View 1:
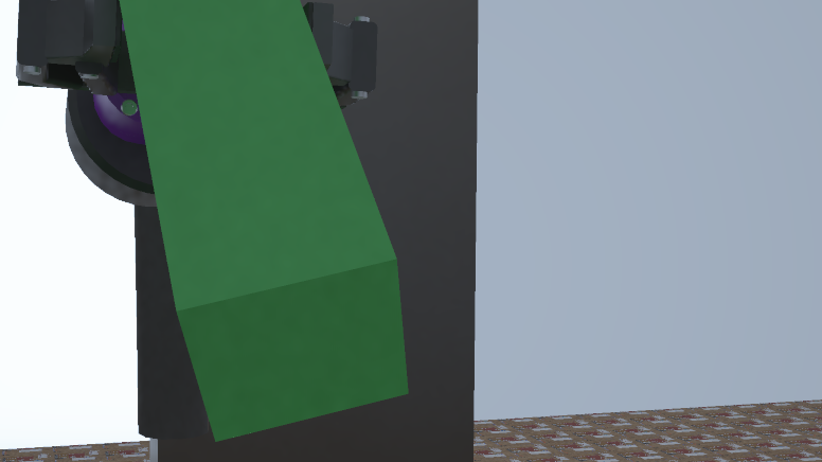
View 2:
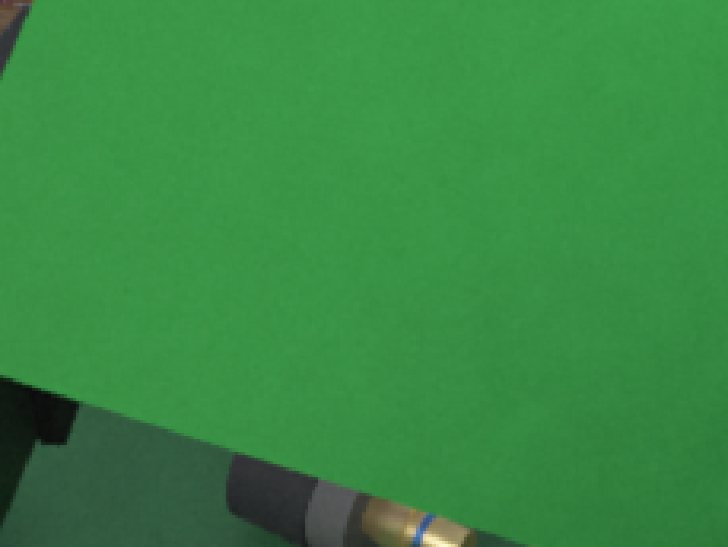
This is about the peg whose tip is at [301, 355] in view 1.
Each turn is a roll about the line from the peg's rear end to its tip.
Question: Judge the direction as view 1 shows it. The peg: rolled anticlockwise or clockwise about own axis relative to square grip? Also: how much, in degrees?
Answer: 17 degrees anticlockwise
